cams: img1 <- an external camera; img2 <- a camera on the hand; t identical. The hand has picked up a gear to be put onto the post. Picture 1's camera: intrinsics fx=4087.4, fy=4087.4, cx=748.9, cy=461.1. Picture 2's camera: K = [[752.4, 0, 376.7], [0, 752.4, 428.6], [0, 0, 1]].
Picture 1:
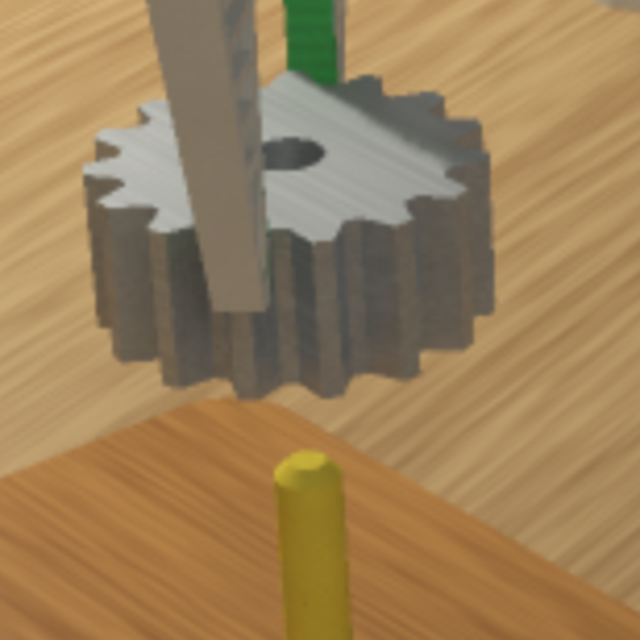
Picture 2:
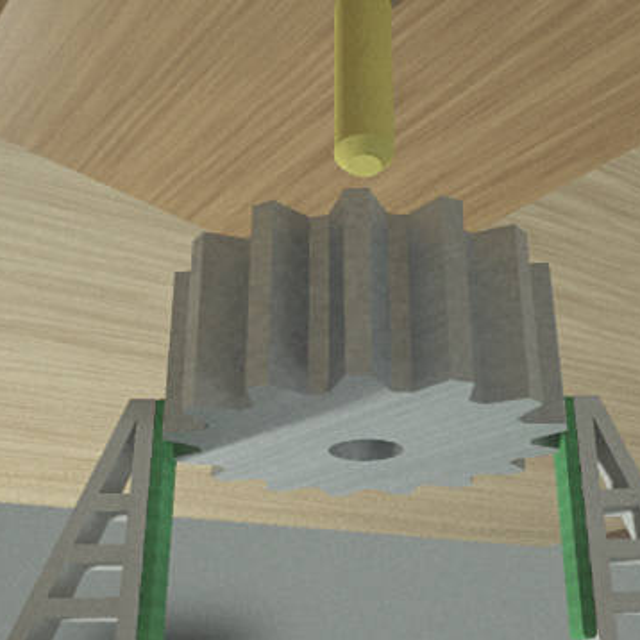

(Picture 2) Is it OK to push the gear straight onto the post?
Yes. It's lined up and straight, so guide it straight on.
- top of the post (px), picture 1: [307, 459]
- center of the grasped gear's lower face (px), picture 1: [297, 306]
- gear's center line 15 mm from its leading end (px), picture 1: [290, 201]
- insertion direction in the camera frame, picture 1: [0.01, 0.87, 0.49]
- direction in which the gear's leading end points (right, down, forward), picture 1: [0.01, 0.87, 0.49]
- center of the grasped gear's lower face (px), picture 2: [363, 301]
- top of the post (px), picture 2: [364, 166]
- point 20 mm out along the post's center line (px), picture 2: [365, 285]
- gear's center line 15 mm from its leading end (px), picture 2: [365, 402]
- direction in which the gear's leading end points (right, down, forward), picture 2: [-0.02, -0.95, 0.32]
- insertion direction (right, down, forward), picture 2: [-0.01, -0.95, 0.32]
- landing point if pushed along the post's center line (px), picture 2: [362, 166]
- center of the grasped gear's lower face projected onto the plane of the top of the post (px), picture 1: [307, 458]
